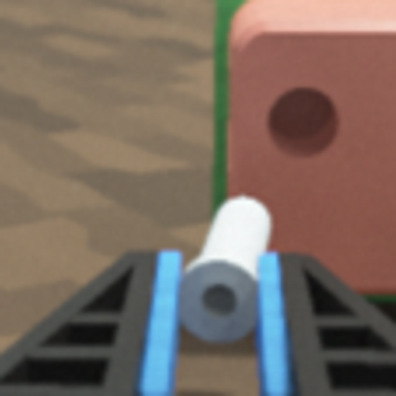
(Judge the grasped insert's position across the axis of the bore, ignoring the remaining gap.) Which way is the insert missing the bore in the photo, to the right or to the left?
It's missing it to the left.
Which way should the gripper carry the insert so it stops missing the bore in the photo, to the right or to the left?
It should carry it to the right.
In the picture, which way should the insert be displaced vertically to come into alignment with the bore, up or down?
Up
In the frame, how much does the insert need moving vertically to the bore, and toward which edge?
10.7 mm, toward the top edge
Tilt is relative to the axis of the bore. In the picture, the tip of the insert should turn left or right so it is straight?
left
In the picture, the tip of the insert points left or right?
right
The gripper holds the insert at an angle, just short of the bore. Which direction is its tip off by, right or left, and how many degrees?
Right, 5.8 degrees
